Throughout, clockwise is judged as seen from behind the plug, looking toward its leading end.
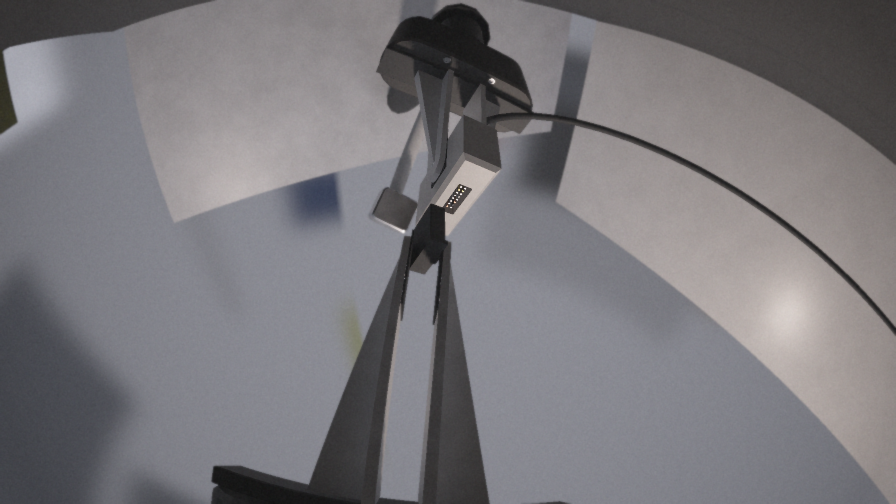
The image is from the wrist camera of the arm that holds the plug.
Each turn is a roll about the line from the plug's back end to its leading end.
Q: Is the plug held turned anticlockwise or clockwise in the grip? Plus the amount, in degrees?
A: 20 deg clockwise
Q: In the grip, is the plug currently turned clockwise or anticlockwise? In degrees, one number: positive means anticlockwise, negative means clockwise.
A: -20
